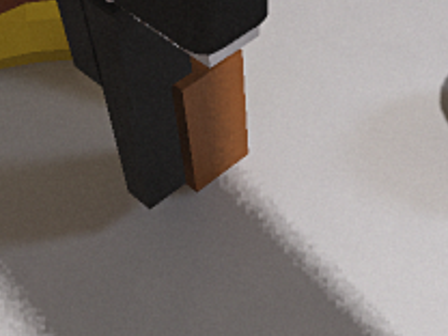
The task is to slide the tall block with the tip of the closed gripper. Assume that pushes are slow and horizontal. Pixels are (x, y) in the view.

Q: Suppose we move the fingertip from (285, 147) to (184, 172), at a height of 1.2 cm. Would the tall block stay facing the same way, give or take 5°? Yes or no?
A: No
